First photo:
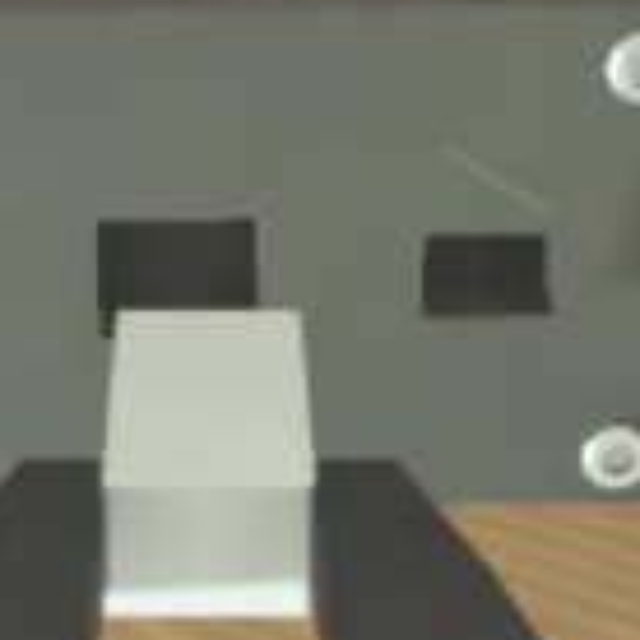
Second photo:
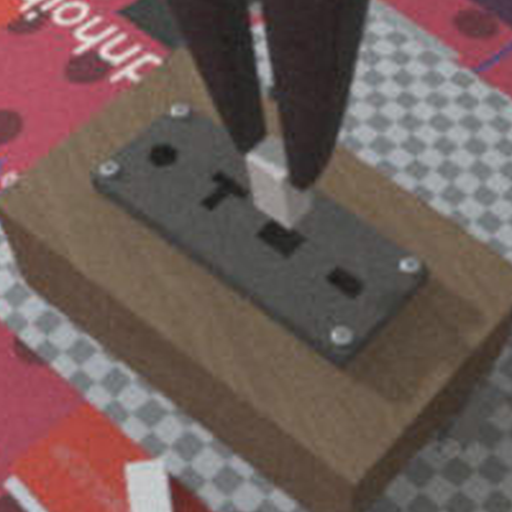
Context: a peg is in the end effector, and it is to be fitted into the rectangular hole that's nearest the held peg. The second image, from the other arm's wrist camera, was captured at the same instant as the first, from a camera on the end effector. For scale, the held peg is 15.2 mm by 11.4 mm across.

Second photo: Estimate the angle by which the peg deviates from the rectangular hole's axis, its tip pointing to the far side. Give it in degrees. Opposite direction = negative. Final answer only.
4
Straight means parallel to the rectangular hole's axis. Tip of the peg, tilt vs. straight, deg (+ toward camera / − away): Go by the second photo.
-4°
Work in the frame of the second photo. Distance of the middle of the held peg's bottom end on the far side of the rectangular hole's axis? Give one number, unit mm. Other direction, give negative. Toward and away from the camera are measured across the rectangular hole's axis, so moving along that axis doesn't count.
-2.6
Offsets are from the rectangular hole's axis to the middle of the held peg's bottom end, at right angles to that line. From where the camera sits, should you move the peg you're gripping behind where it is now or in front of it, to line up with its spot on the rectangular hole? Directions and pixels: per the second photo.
Behind
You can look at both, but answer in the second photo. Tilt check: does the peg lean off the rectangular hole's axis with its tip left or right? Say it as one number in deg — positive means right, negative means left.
5
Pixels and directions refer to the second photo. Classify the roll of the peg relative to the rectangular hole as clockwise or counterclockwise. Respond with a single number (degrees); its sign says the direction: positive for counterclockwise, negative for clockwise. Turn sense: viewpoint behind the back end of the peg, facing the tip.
0
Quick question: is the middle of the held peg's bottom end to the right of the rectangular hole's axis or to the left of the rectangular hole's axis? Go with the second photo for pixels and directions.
right
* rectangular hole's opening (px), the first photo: (179, 278)
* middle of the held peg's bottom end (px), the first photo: (208, 369)
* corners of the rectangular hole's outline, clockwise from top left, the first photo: (96, 220), (261, 218), (260, 336), (99, 337)
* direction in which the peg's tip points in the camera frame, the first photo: [0.00, -0.46, 0.89]
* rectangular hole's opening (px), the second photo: (281, 236)
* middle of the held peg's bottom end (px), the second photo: (283, 207)
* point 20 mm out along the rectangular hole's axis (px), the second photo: (281, 203)
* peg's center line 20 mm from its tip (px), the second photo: (278, 174)
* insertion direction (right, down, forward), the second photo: [-0.04, 0.33, 0.94]
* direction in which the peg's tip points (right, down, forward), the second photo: [0.05, 0.27, 0.96]
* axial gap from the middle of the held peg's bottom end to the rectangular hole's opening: 21.4 mm
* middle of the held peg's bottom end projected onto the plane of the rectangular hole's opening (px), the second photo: (283, 242)
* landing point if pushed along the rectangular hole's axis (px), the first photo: (202, 293)
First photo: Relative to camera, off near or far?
Far
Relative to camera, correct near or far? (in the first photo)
Near
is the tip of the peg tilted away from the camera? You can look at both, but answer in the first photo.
no
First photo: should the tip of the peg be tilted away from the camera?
yes
